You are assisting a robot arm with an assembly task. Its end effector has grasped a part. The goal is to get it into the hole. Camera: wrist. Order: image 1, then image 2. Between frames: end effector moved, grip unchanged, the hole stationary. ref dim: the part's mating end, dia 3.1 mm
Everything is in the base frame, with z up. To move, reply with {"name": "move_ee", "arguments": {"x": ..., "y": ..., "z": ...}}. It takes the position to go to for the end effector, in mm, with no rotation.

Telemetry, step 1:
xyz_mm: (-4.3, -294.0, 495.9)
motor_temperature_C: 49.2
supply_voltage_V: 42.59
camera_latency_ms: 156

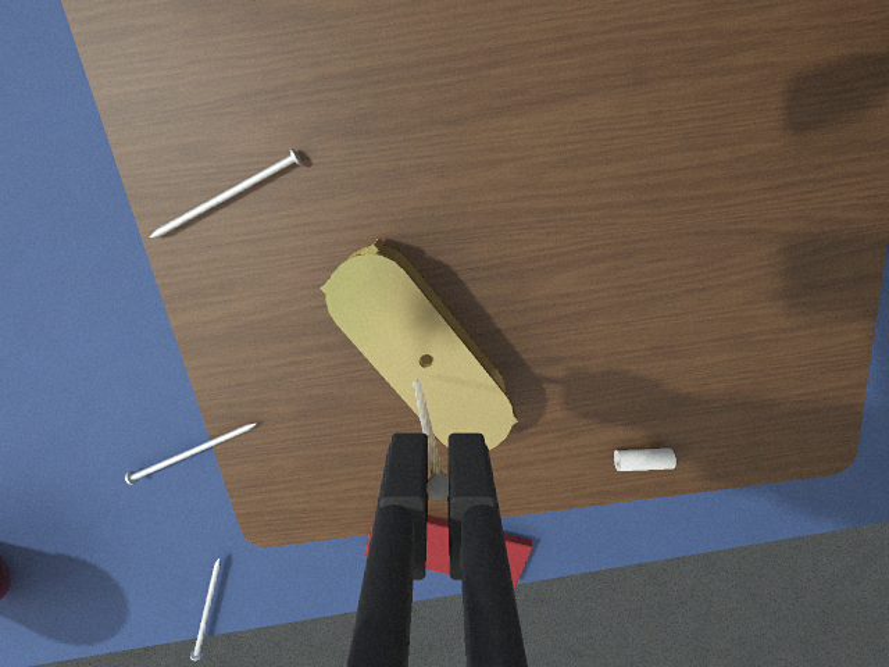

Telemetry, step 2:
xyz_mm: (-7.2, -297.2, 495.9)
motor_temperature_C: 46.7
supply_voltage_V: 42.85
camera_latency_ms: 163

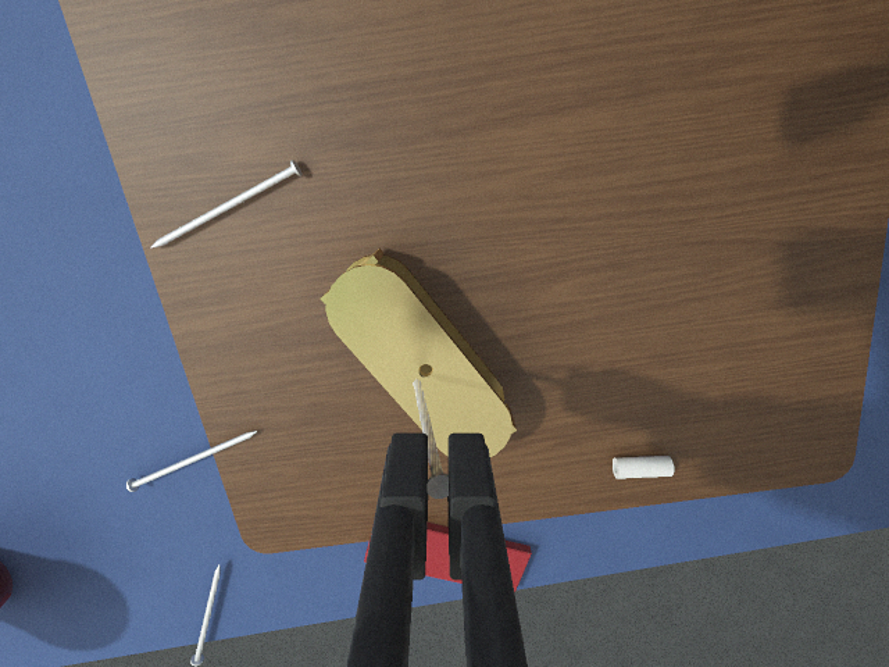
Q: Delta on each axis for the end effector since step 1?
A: (-2.9, -3.2, 0.0)

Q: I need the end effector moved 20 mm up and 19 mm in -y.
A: {"name": "move_ee", "arguments": {"x": -7.2, "y": -316.2, "z": 515.9}}

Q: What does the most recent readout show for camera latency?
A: 163 ms
